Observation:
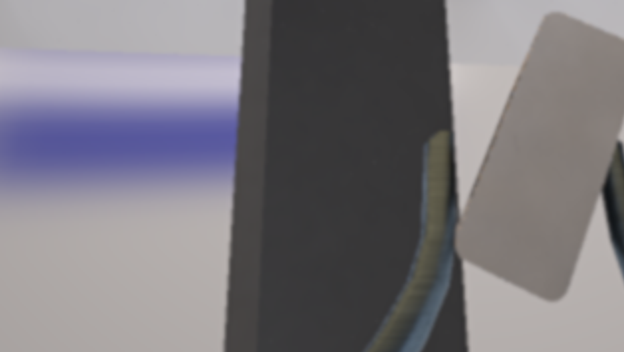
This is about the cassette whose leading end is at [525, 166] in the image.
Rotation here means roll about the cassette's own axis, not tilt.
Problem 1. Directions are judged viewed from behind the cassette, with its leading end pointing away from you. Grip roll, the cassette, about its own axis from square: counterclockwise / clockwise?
clockwise

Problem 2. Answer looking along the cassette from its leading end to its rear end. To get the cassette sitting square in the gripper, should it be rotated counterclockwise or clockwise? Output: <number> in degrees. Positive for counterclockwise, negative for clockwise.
-24

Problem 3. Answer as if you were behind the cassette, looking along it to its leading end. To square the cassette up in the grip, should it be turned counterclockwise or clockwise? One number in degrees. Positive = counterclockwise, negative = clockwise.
24
